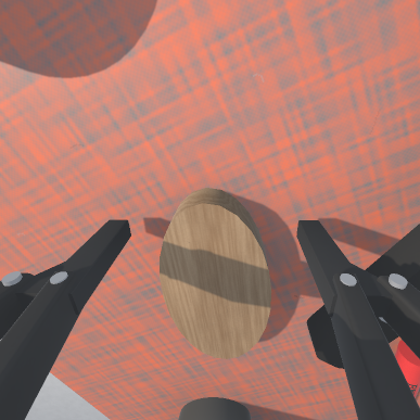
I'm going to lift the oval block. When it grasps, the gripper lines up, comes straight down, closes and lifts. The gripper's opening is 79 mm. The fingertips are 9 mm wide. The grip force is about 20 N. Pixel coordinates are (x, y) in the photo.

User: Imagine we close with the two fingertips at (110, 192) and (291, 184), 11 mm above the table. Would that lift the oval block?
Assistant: No.
